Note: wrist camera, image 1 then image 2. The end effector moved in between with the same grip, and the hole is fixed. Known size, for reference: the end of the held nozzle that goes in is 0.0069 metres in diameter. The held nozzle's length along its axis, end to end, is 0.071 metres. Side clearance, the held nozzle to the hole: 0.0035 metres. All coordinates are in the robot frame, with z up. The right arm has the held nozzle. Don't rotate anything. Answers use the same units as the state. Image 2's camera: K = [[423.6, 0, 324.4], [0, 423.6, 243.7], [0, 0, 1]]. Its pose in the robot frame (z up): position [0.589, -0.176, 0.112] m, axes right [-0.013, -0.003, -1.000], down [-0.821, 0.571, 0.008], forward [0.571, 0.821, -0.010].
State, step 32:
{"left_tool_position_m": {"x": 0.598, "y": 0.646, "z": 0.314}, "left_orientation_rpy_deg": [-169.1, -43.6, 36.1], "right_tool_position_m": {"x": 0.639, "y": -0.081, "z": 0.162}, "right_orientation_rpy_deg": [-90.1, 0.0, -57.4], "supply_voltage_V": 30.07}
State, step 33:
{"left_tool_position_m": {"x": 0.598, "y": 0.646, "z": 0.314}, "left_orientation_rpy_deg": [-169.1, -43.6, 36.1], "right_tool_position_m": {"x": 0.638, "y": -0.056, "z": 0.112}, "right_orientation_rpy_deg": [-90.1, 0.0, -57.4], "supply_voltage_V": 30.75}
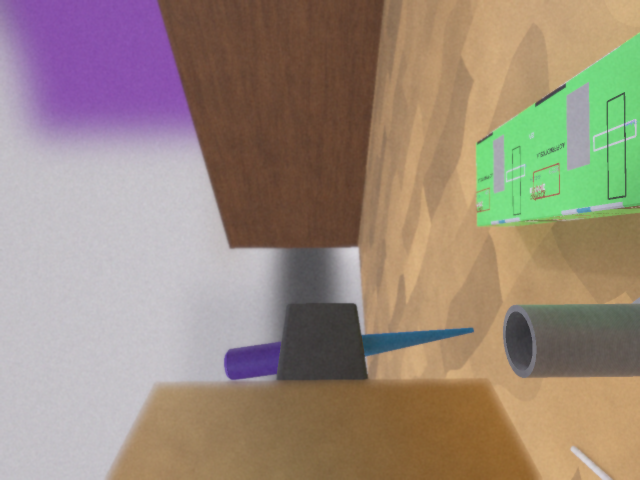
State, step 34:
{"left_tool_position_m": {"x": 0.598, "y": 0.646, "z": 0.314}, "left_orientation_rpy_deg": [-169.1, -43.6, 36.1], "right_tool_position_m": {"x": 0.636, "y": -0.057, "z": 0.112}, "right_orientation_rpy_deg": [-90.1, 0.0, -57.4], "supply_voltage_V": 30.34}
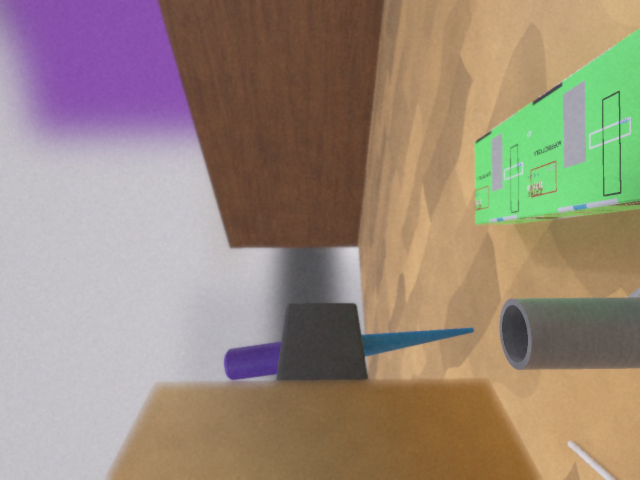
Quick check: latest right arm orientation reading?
[-90.1, 0.0, -57.4]
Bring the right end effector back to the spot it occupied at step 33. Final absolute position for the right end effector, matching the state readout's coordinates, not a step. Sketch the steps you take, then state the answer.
Now at {"x": 0.636, "y": -0.057, "z": 0.112}
Move by {"x": 0.002, "y": 0.001, "z": 0.000}
x: 0.636 + 0.002 = 0.638
y: -0.057 + 0.001 = -0.056
z: 0.112 + 0.000 = 0.112
So: {"x": 0.638, "y": -0.056, "z": 0.112}
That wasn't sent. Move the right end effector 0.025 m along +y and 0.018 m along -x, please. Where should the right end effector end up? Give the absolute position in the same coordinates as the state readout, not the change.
{"x": 0.618, "y": -0.032, "z": 0.112}
